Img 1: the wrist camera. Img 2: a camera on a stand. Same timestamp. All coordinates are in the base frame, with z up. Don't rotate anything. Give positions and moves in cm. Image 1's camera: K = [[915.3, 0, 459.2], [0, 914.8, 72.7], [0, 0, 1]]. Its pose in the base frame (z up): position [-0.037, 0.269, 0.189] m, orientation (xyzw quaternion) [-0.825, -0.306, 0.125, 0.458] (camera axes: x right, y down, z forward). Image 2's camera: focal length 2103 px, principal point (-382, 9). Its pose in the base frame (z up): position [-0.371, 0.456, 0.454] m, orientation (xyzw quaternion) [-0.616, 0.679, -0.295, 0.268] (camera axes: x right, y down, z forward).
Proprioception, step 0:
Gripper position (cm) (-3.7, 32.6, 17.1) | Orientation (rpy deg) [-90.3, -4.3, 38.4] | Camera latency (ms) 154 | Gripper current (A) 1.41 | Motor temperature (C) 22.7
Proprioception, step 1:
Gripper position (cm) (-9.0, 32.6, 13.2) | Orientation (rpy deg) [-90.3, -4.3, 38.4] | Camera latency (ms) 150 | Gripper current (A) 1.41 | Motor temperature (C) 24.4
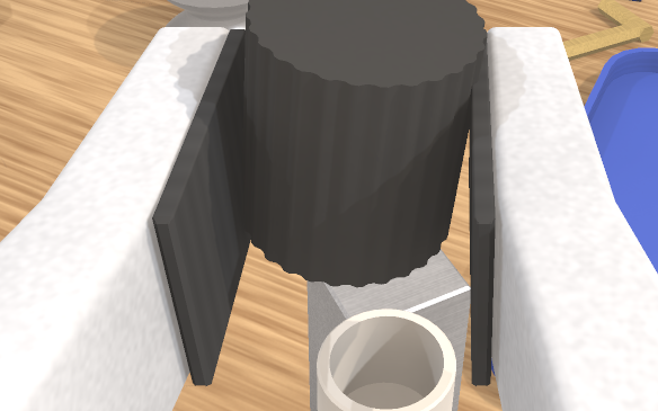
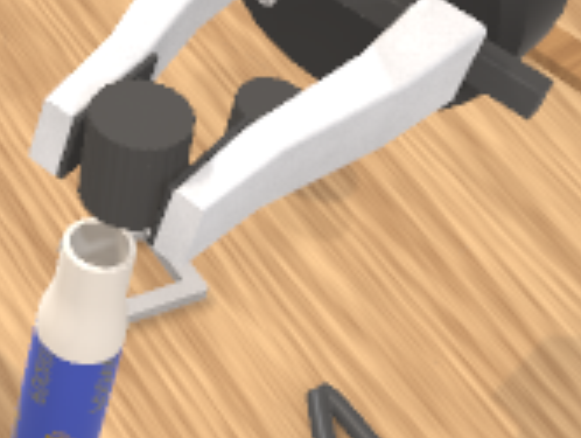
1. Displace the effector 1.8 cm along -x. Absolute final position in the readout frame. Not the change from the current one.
(-10.8, 32.6, 13.2)
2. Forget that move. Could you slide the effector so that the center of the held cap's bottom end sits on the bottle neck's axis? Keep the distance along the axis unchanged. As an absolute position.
(-8.5, 32.8, 13.2)
